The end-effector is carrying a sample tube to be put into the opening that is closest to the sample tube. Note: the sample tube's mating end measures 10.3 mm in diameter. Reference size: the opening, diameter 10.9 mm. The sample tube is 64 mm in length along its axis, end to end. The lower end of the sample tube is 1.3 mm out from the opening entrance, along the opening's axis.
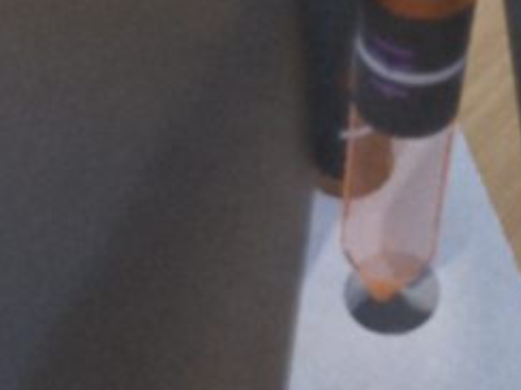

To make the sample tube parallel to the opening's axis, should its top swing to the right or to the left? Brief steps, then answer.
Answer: Bottom at [382, 290]
30 mm back along its center line: [405, 109]
If it were straight, that would be at [375, 109]
The difference has a component of 29.5 px to the right
At about 10.33 px/mm, that's 29.5 / 10.33 = 2.9 mm
Its top leans asin(2.9 / 30) = 6° that way, so its bottom points to the left
Answer: Left
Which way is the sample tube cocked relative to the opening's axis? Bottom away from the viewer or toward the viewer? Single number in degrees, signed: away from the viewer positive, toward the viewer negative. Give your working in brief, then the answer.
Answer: Bottom at [382, 290]
30 mm back along its center line: [405, 109]
If it were straight, that would be at [375, 109]
The difference has a component of 0.4 px away from the viewer
At about 7.91 px/mm, that's 0.4 / 7.91 = 0.1 mm
Its top leans asin(0.1 / 30) = 0° that way
Answer: 0
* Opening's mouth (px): [392, 291]
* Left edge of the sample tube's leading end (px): [370, 290]
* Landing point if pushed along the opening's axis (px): [382, 297]
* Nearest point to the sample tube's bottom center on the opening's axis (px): [391, 285]
